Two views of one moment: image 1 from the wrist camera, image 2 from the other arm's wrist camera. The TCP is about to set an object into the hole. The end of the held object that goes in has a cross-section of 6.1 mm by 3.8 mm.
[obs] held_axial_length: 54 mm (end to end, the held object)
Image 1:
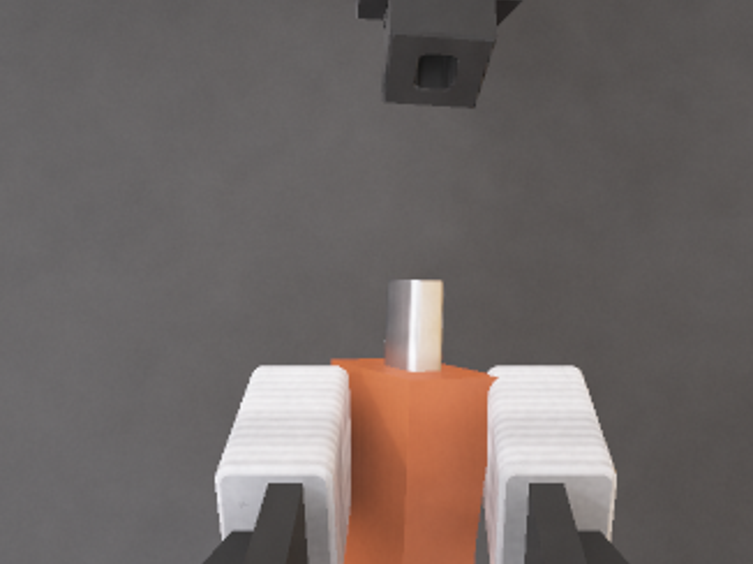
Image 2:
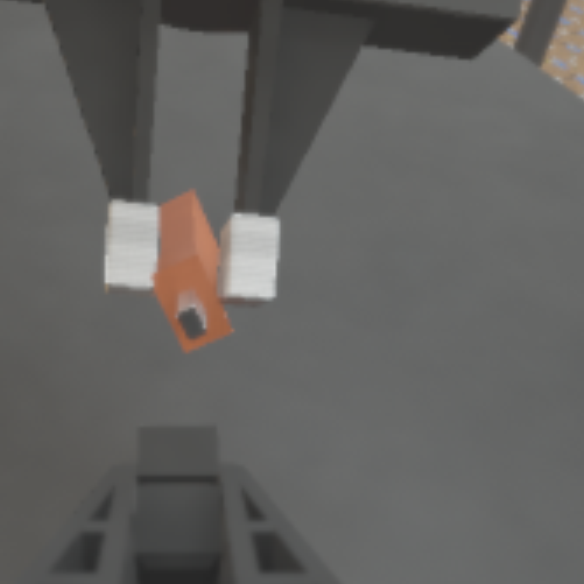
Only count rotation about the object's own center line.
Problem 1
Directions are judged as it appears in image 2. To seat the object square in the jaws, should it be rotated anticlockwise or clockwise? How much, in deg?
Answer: Clockwise, 31°
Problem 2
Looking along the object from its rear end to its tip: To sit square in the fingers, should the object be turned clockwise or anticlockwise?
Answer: Anticlockwise
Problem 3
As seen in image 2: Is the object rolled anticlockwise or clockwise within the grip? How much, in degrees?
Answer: Anticlockwise, 31°
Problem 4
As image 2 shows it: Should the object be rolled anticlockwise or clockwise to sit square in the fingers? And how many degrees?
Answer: Clockwise, 31°
